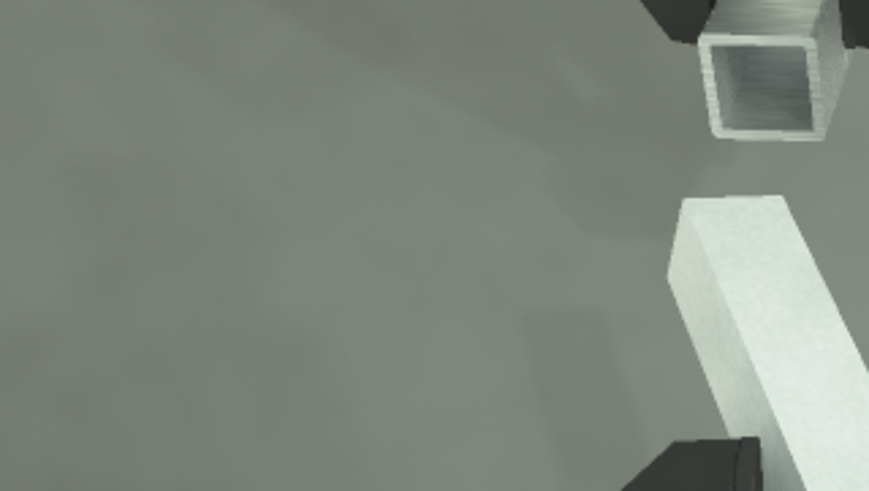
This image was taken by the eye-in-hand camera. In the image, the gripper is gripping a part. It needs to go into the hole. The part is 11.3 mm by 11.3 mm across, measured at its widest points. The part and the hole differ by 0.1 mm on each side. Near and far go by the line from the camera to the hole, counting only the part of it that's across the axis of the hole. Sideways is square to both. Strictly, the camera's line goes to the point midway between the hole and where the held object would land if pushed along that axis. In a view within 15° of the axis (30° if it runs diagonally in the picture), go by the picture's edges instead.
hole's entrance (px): (762, 88)
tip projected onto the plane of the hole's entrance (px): (766, 128)
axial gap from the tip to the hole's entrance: 23 mm
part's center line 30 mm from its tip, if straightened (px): (654, 415)

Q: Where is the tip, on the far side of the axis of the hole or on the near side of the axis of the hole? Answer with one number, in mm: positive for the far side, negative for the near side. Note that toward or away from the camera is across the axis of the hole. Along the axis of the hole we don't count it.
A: +5

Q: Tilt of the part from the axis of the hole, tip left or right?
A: left
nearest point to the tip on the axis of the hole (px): (719, 195)
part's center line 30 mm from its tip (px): (810, 434)
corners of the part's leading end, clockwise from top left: (682, 198), (781, 195), (762, 271), (666, 277)

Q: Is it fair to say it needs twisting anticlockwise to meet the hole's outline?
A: Yes

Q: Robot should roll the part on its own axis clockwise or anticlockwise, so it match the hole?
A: anticlockwise
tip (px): (724, 236)
